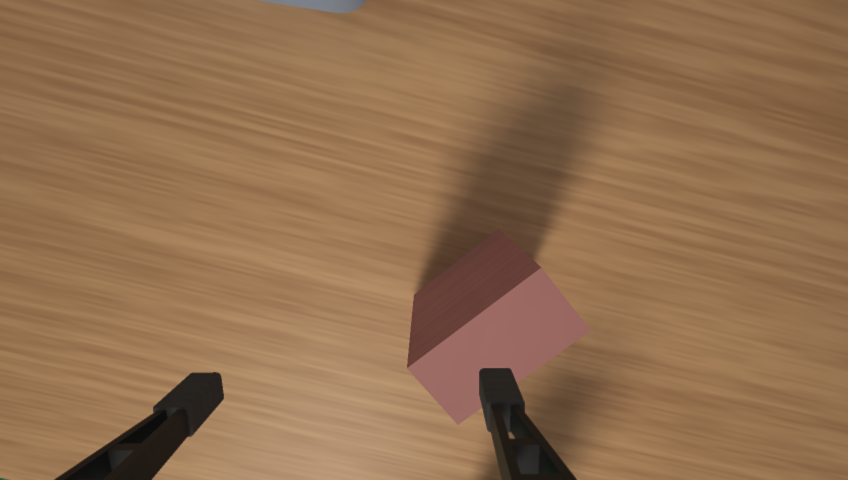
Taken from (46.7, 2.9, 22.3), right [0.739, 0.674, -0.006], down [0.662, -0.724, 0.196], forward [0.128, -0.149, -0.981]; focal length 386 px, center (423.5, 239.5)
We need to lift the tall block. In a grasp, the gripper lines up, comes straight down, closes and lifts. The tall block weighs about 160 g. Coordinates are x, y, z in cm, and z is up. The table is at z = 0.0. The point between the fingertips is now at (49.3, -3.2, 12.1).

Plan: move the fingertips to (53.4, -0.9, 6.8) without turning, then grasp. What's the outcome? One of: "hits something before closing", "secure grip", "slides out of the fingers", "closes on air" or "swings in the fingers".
secure grip

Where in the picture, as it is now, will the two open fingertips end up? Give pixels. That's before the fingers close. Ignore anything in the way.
(396, 337) and (568, 334)

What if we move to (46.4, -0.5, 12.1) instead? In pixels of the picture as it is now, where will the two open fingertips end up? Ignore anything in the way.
(195, 253) and (468, 248)

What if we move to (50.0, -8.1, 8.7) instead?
(208, 428) and (394, 426)

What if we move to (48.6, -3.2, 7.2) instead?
(271, 308) and (450, 305)

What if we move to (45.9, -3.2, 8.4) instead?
(203, 274) and (400, 271)
